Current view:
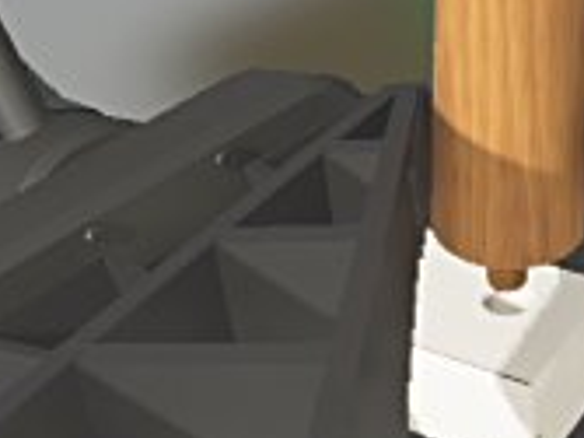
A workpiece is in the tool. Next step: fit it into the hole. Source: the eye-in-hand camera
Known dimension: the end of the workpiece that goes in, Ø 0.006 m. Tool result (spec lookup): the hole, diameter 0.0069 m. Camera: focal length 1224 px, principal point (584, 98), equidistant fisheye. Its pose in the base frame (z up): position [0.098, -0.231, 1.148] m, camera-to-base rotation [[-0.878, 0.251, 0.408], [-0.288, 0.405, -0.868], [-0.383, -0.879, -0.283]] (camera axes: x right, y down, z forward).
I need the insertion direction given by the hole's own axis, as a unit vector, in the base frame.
[0.40, -0.06, -0.91]
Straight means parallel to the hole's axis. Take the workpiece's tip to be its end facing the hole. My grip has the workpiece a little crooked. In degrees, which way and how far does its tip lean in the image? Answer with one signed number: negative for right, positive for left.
4°
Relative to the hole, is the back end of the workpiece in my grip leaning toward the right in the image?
Yes
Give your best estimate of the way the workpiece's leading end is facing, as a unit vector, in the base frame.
[0.47, -0.08, -0.88]
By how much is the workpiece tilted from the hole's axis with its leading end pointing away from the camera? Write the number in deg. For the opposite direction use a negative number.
3
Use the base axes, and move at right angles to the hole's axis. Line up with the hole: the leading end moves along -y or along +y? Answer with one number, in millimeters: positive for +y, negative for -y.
-4
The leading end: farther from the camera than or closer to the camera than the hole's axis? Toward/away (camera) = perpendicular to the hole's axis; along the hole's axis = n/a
closer
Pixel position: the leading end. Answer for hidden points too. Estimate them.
(506, 281)
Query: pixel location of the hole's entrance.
(507, 299)
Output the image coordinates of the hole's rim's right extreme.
(530, 298)
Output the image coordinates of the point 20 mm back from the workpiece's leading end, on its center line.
(509, 165)
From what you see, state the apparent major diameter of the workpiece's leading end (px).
40
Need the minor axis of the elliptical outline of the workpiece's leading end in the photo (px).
25
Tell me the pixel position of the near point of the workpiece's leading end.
(507, 294)
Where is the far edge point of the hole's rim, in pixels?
(506, 285)
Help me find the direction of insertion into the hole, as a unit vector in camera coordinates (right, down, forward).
[0.01, 0.88, 0.48]
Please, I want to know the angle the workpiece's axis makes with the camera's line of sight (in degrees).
50
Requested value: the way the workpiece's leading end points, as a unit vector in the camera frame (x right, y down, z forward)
[-0.05, 0.86, 0.51]
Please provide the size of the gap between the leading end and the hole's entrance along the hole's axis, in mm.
7
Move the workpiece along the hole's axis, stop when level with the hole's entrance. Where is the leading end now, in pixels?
(509, 319)
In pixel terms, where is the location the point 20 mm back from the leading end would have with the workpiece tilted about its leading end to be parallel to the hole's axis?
(499, 161)
